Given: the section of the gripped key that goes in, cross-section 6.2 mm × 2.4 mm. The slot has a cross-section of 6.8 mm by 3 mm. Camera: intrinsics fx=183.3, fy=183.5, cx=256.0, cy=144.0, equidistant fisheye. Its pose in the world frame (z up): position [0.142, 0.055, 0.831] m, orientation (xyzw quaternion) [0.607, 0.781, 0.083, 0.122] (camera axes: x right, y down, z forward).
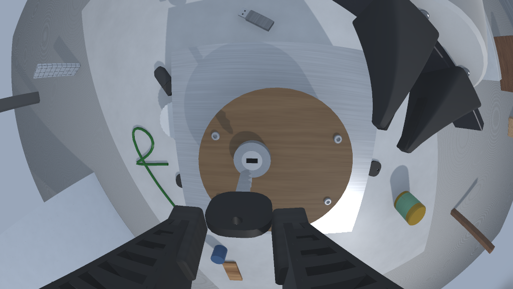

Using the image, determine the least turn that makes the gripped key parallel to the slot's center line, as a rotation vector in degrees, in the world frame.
[3, 1, 0]

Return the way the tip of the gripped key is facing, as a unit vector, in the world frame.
[0.01, -0.05, -1.00]

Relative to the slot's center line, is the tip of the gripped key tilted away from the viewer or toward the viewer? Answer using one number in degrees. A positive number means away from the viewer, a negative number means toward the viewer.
+1

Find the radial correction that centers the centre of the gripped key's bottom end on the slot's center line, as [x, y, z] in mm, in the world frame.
[-2.1, 0.7, 0.0]

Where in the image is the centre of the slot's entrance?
(251, 160)

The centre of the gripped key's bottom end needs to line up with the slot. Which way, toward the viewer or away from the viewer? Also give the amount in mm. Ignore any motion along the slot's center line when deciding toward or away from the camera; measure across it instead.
toward, 2.2 mm

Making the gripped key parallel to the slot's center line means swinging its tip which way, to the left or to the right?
right

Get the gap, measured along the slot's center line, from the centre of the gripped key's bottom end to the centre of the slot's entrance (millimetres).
11.4 mm

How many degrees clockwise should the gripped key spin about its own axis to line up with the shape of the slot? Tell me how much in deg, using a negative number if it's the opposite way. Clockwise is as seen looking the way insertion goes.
0

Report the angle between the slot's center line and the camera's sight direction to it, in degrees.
22°

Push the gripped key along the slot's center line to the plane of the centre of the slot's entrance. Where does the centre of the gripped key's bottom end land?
(249, 163)

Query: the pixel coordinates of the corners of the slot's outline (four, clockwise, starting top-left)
(246, 158), (257, 158), (257, 163), (246, 162)

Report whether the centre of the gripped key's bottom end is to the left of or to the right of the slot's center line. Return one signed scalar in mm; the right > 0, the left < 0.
-0.6

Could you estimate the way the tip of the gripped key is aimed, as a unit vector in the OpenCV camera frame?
[0.04, -0.28, 0.96]

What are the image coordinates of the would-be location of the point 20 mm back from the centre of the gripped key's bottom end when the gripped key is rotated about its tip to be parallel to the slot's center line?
(241, 190)
